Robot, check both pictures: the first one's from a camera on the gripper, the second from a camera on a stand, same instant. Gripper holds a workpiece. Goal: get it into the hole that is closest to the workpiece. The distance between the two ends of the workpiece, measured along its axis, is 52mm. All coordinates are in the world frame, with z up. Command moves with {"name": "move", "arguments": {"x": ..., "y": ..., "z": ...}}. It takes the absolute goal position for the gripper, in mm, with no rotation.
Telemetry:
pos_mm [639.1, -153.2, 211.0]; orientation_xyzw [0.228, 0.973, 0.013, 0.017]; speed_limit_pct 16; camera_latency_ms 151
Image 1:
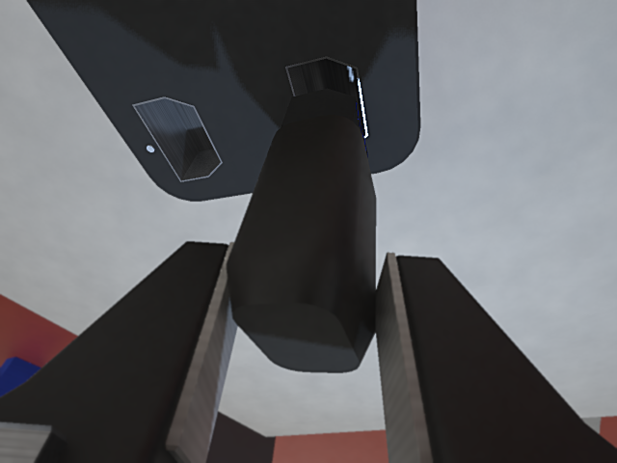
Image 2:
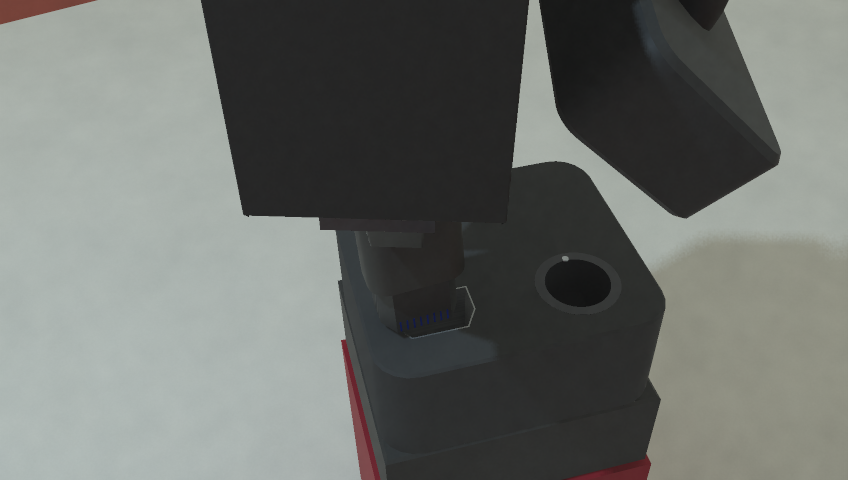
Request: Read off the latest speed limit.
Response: 16%

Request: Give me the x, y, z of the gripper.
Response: [639.1, -153.2, 211.0]

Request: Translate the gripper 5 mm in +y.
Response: {"name": "move", "arguments": {"x": 639.1, "y": -148.2, "z": 211.0}}
